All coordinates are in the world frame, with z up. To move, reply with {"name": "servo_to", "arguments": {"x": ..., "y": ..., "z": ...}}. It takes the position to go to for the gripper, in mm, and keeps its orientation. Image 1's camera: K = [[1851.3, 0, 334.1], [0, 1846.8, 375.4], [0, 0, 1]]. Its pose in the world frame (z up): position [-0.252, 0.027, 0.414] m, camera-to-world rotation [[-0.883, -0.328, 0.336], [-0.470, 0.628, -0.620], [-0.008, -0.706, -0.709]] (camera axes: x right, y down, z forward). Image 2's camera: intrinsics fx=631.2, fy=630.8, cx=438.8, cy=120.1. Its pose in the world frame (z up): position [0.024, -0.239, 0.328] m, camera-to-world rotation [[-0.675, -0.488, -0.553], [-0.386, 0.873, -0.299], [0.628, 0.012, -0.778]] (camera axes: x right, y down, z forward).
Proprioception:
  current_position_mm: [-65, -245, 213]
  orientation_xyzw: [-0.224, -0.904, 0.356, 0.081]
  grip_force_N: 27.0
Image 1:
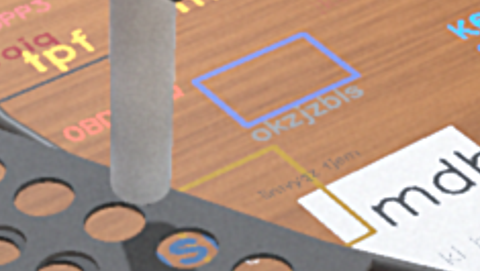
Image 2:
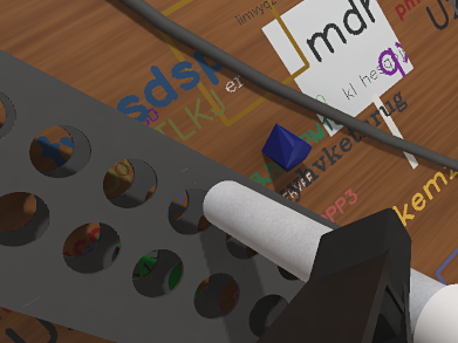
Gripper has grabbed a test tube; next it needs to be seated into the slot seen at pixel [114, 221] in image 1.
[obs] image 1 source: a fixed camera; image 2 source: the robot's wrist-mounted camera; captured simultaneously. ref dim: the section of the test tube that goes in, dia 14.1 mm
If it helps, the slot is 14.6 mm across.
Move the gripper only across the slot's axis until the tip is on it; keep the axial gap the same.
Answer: {"name": "servo_to", "arguments": {"x": -61, "y": -239, "z": 213}}
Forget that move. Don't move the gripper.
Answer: {"name": "servo_to", "arguments": {"x": -65, "y": -245, "z": 213}}
